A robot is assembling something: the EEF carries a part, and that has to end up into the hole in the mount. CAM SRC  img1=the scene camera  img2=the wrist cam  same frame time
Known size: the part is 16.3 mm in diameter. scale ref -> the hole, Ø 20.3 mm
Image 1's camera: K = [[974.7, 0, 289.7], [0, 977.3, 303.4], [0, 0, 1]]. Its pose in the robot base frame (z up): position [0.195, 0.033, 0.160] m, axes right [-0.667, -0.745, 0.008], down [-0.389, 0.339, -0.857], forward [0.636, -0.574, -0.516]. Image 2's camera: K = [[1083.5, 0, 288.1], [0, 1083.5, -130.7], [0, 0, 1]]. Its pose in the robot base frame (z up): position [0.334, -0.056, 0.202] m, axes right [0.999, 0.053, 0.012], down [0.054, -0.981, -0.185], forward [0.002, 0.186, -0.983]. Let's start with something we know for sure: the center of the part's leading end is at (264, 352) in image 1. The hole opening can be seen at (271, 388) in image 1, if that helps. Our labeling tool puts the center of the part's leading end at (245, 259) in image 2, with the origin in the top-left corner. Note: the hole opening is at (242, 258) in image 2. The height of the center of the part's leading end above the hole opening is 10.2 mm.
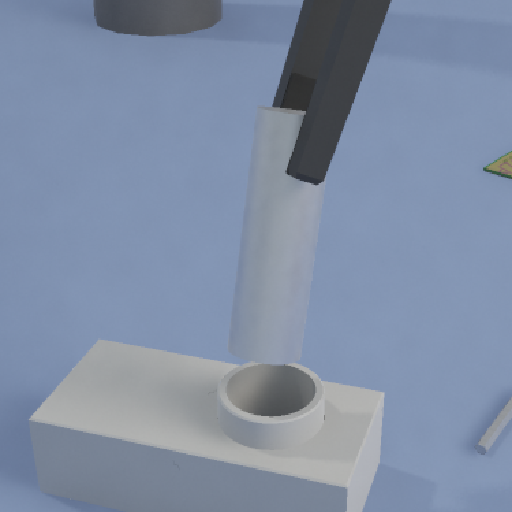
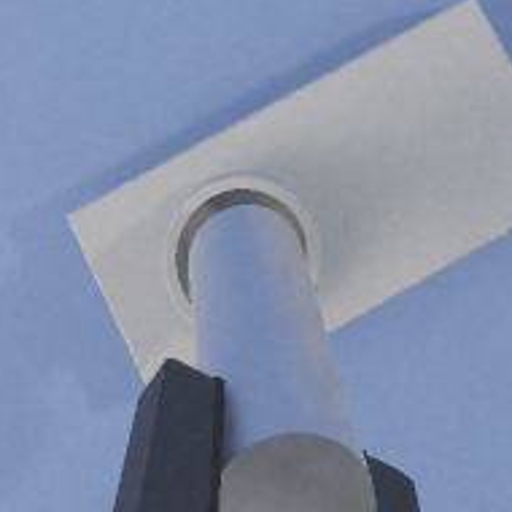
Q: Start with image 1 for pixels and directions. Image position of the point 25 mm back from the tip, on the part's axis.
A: (278, 240)

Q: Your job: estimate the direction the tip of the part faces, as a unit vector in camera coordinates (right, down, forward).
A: [-0.13, 0.96, 0.25]

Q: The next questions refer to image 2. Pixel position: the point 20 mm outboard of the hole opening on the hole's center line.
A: (238, 282)

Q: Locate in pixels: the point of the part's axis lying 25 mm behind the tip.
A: (262, 355)

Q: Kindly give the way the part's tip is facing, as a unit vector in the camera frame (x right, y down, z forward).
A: [-0.12, -0.11, 0.99]

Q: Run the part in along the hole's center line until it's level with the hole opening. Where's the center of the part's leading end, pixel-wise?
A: (247, 248)

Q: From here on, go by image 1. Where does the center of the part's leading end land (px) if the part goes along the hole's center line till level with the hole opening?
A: (264, 390)

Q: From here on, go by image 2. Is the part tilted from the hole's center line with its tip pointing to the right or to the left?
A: Left

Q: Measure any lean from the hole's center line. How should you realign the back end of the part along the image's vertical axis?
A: Tilt it up

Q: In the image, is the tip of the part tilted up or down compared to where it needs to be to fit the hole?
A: up

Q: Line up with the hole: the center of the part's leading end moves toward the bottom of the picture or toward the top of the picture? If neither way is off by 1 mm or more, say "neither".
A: Down

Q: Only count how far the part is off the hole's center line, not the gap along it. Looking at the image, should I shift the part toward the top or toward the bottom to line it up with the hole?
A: Shift it toward the bottom of the image.

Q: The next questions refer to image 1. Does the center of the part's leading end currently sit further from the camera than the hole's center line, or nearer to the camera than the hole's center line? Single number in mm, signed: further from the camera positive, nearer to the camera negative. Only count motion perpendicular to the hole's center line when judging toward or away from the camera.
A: -0.5

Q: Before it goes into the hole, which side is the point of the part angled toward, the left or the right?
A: It's angled toward the left.

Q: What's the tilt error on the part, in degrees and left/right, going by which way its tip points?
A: 8° left

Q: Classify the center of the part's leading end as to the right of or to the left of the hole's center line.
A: Left

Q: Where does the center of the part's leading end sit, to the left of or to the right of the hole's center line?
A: Left
